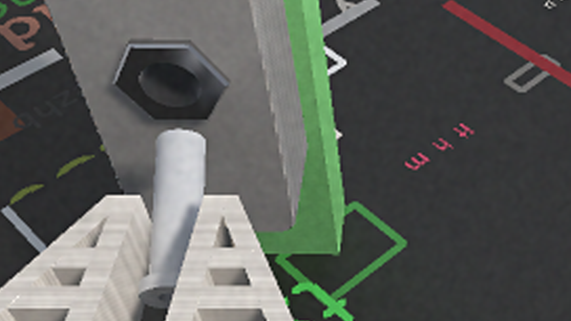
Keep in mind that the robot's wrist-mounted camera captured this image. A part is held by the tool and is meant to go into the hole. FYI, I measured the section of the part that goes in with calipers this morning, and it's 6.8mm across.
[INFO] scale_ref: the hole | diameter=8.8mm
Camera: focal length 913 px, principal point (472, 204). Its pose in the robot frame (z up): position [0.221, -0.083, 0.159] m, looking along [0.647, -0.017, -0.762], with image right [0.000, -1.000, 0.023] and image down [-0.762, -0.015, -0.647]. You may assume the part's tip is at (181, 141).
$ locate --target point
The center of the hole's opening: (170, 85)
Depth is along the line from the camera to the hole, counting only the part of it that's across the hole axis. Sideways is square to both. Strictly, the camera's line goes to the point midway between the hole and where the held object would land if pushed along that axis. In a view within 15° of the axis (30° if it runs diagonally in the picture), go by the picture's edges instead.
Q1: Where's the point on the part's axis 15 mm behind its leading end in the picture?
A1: (177, 234)
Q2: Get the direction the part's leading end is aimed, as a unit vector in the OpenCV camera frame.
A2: [-0.09, -0.90, 0.42]
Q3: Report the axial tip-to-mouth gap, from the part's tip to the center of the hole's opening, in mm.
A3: 6.5 mm
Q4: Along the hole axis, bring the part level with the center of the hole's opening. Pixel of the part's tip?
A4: (190, 110)
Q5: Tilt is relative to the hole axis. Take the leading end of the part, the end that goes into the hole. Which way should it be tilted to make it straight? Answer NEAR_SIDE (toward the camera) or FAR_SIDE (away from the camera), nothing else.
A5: FAR_SIDE
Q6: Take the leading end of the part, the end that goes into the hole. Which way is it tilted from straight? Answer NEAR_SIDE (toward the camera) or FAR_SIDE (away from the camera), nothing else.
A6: NEAR_SIDE
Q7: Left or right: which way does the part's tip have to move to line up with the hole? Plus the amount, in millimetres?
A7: left, 3.7 mm
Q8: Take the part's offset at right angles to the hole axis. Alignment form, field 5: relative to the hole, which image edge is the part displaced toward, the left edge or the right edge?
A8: Right edge
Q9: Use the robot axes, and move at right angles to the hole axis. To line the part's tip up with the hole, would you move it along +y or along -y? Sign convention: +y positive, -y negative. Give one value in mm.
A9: 1.8
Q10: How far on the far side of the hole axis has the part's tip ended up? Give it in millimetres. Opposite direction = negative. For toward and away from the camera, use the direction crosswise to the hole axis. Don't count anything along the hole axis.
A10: 3.9
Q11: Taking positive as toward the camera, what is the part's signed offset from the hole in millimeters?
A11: -3.9 mm
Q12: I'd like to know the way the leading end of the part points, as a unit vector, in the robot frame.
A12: [0.96, 0.10, 0.26]
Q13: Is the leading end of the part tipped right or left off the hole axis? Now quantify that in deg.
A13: left, 11°
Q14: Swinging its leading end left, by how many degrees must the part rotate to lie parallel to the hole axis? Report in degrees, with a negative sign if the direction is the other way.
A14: -11
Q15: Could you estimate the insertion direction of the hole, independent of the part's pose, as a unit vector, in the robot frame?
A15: [1.00, 0.00, 0.00]
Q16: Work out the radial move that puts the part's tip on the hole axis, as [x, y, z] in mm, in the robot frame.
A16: [0.0, 1.8, 5.1]
